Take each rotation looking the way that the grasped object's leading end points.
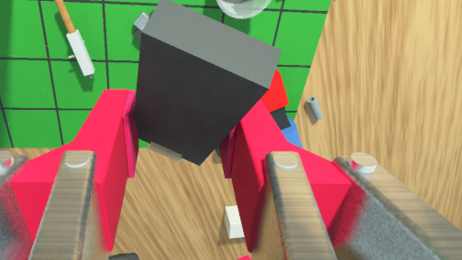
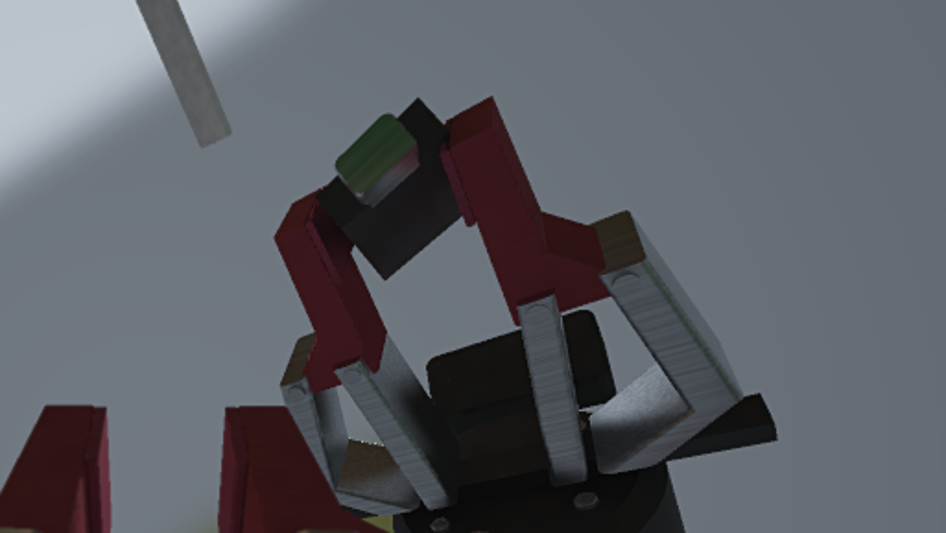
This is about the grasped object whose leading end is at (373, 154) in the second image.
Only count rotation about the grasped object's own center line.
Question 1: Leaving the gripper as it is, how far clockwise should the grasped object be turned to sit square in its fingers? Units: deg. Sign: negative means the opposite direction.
-22
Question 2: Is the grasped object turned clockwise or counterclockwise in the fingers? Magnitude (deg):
22° clockwise
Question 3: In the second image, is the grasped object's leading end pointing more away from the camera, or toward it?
Toward
